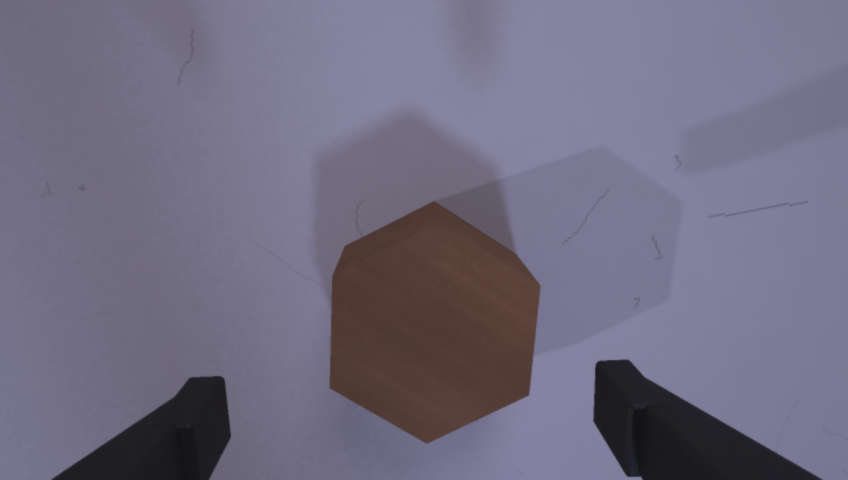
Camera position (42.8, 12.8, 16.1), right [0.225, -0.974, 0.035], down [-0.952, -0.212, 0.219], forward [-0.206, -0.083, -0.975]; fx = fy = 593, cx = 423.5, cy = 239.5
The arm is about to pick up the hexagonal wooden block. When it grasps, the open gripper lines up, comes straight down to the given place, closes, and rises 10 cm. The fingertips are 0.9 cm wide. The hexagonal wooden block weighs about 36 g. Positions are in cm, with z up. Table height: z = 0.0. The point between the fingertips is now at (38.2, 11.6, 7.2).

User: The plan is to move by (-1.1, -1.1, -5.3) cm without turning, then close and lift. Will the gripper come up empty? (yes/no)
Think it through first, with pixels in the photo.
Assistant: Open fingertips: (323, 351) and (556, 341)
Their height above the table: 1.8 cm
Way in: clear.
The fingers overlap it by 1.2 cm from their tips.
Width at the pads: 4.8 cm
Once gripped, the pads press on it head-on.
Weight: about 36 g
Center of mass: (430, 315), 0.8 cm horizontally from the middle of where it's gripped
The pads can hold that.
Answer: no
